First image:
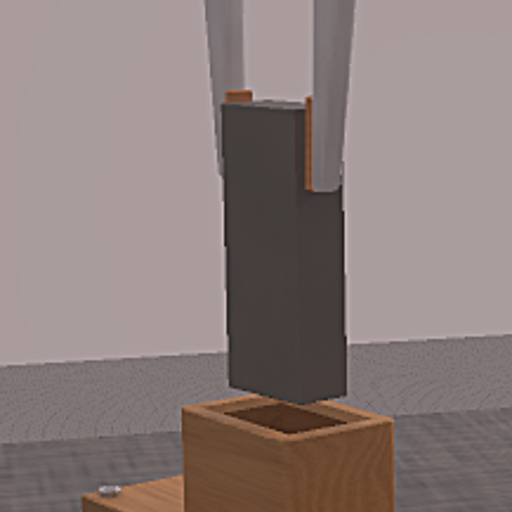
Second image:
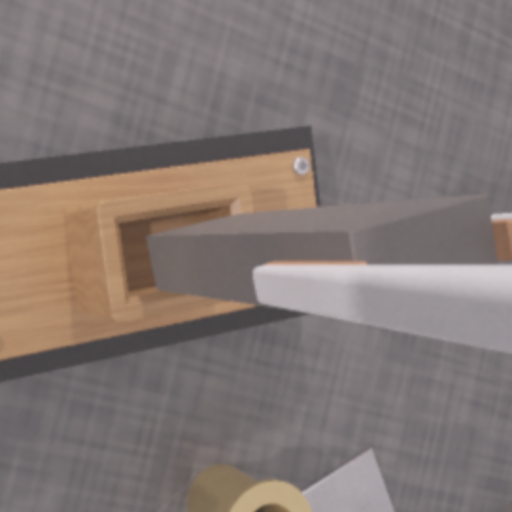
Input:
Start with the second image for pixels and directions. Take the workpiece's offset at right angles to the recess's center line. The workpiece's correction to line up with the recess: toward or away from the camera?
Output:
Toward
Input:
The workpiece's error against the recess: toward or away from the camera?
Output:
Away
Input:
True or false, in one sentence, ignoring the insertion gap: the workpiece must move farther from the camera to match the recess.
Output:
False, it must not move farther from the camera.
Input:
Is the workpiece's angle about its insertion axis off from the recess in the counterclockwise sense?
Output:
Yes.
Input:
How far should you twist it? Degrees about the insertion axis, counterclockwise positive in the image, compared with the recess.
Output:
-4
